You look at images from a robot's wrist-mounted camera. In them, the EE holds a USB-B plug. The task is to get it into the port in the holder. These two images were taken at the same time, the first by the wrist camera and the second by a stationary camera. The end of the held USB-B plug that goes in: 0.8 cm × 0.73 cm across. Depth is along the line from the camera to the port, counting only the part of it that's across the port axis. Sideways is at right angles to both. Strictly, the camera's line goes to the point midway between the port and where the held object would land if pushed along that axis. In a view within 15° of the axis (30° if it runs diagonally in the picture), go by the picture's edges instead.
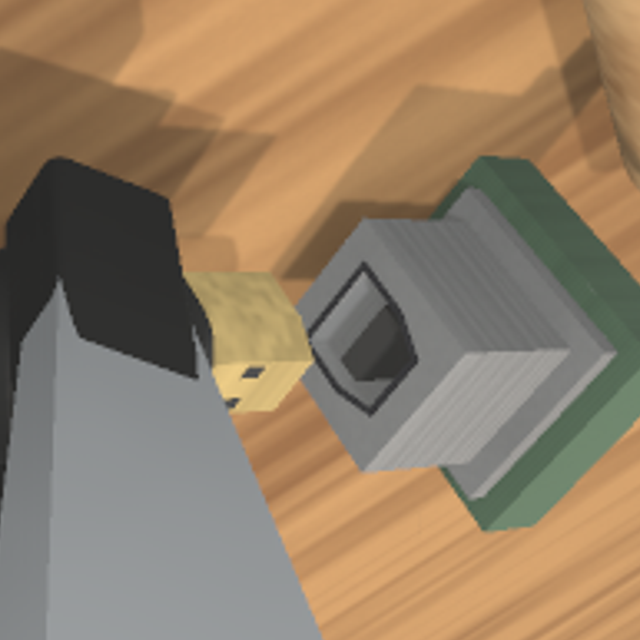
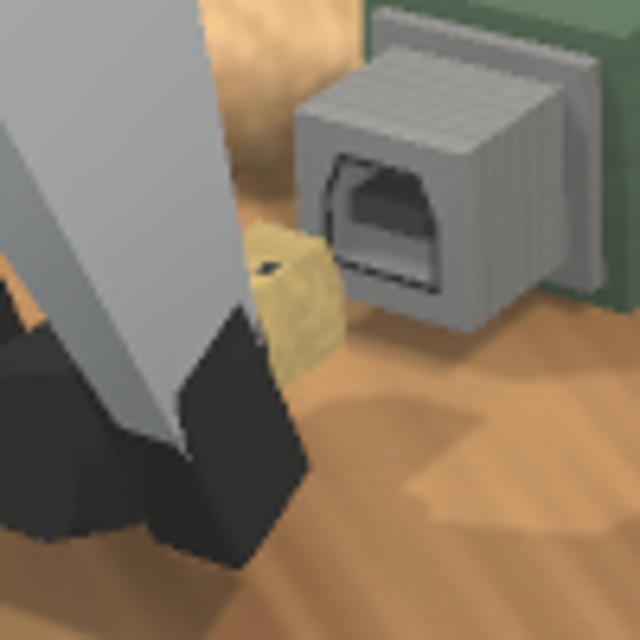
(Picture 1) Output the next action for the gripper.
It's lined up and straight, so push it straight in.
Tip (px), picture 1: (270,345)
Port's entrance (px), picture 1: (362,343)
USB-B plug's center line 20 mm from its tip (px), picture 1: (62,352)
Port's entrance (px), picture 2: (380,221)
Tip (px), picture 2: (295,278)
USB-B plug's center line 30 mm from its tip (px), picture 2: (25,466)
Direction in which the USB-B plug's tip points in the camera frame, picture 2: [0.61, -0.23, 0.76]
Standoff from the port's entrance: 10.3 mm
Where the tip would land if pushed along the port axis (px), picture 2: (379,220)
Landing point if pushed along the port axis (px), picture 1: (363,343)
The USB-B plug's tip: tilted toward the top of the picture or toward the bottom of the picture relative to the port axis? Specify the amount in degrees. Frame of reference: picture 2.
0°
